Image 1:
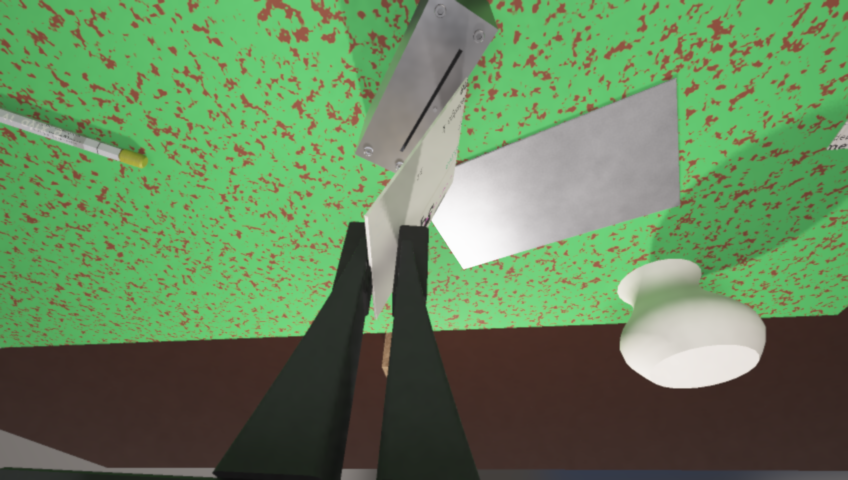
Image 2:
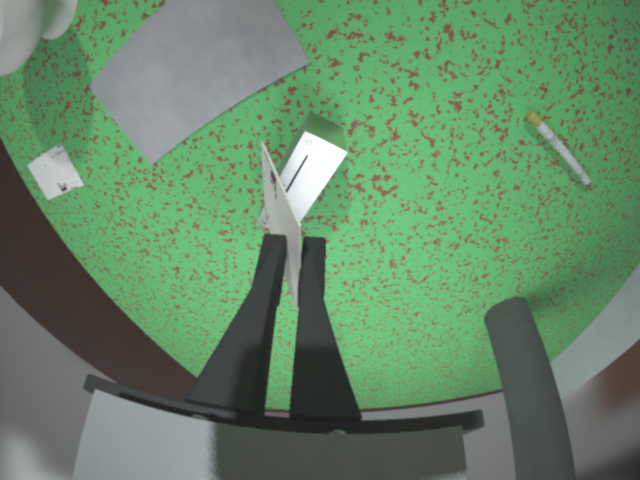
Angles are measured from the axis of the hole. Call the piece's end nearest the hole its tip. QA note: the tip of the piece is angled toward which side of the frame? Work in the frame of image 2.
Left
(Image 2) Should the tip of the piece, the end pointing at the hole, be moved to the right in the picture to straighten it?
Yes
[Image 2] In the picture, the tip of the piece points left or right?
left
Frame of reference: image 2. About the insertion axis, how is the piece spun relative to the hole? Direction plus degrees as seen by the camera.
CCW 25°
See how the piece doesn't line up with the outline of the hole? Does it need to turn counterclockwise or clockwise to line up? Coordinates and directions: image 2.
clockwise
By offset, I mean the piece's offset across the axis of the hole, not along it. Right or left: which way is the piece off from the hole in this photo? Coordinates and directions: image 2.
It's off to the left.
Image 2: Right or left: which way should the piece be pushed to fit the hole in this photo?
It should be pushed to the right.
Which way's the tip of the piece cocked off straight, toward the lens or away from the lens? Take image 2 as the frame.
Away
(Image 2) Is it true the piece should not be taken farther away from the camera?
No
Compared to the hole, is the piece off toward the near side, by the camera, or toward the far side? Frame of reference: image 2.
Toward the near side, 4.9 mm.
